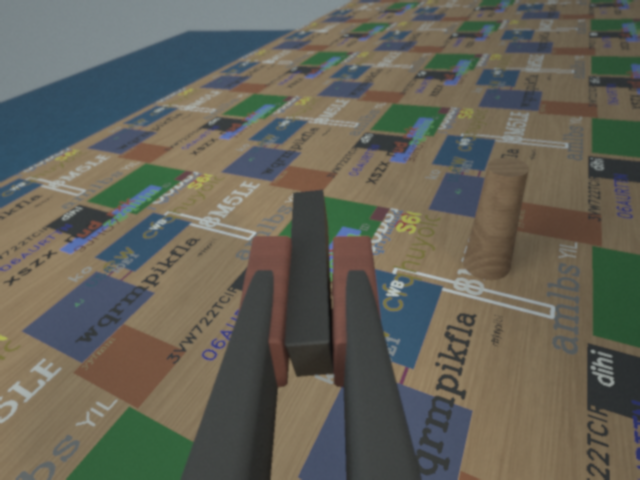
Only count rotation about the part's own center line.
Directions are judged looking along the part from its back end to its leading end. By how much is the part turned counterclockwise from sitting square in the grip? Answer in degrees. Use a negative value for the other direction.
6
